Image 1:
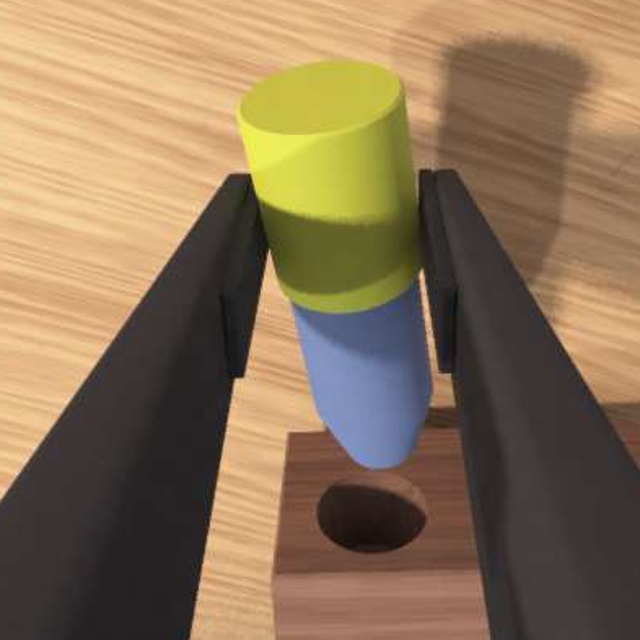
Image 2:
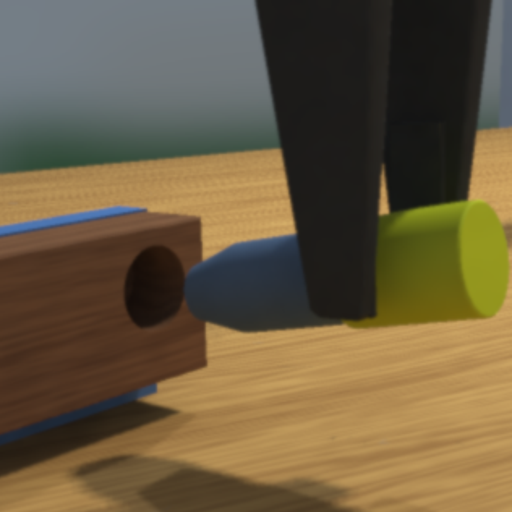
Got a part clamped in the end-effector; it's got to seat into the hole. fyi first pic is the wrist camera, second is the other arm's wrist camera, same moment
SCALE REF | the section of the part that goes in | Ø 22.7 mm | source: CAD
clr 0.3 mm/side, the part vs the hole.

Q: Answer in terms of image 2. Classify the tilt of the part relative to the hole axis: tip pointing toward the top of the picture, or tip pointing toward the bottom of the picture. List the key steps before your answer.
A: Tip at (202,292)
50 mm back along its center line: (374,272)
If it were straight, that would be at (363,317)
The difference has a component of 46.8 px toward the top of the picture
At about 4.45 px/mm, that's 46.8 / 4.45 = 10.5 mm
Its rear end leans asin(10.5 / 50) = 12° that way, so its tip points toward the bottom of the picture
So: down
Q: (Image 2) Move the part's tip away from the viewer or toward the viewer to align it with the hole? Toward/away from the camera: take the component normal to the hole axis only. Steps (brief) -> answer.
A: Image 2: tip at (202,292), hole at (155,288)
Image 1: tip at (382,438), hole at (372,510)
Let g be the gap along the axis, d the offset away from image 2's camera, and s the offset downward in image 2
s ≈ -0.7 mm
In image 2 it looks 12.0 mm out along the axis: 0.71 g + 0.71 d = 12.0
In image 1 it looks 2.2 mm across the axis (right is positive): -0.96 d + 0.27 s = 2.2
Solving: g = 19.4 mm, d = -2.5 mm
So: away
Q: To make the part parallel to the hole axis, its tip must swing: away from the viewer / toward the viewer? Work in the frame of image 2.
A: away
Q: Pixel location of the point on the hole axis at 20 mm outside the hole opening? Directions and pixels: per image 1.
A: (370,432)
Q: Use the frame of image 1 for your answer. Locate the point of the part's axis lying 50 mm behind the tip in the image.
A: (345,237)
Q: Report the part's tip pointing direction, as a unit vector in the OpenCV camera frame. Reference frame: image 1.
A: [0.13, 0.83, 0.54]
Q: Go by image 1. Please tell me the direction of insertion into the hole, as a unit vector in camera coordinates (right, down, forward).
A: [0.01, 0.93, 0.37]
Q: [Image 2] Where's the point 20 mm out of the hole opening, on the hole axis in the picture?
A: (209,296)
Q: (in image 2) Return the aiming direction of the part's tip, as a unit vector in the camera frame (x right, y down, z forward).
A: [-0.77, 0.04, 0.64]
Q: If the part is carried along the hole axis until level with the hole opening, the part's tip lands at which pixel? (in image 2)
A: (149,284)
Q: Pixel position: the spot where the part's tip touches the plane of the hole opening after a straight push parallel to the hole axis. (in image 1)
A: (382,515)
